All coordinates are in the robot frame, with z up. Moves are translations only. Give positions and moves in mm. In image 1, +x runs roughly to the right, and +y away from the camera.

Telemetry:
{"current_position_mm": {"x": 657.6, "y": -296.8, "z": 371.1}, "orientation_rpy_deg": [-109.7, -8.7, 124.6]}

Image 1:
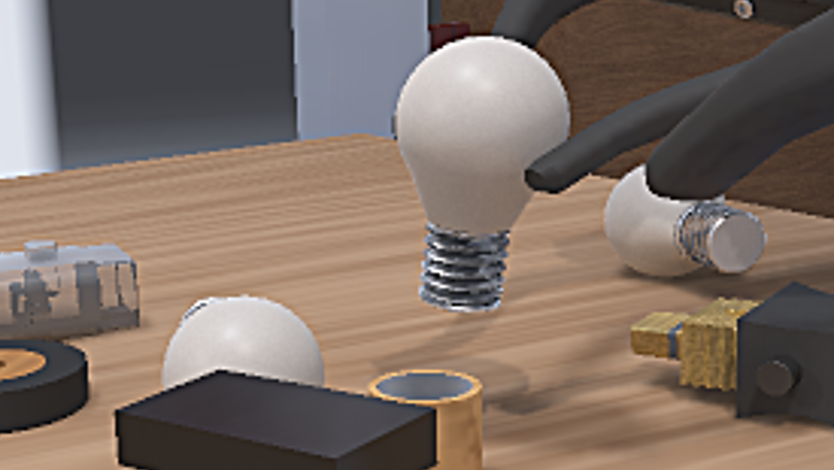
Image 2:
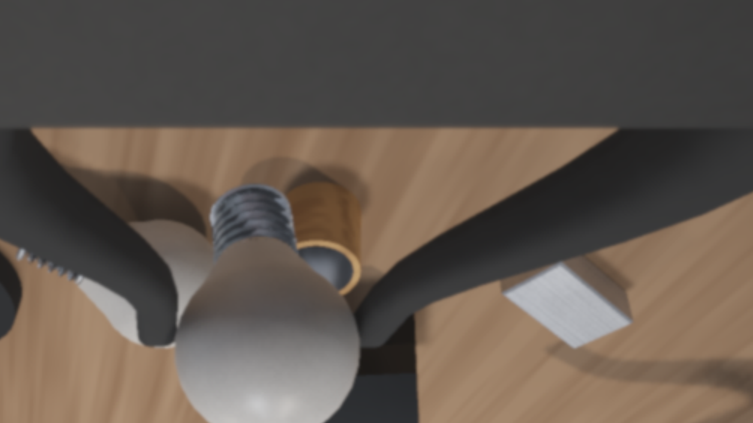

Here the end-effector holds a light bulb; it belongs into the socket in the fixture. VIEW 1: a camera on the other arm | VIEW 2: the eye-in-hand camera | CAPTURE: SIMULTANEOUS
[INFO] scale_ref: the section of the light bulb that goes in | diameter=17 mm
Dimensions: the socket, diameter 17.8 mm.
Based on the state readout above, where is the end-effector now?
{"x": 657.6, "y": -296.8, "z": 371.1}
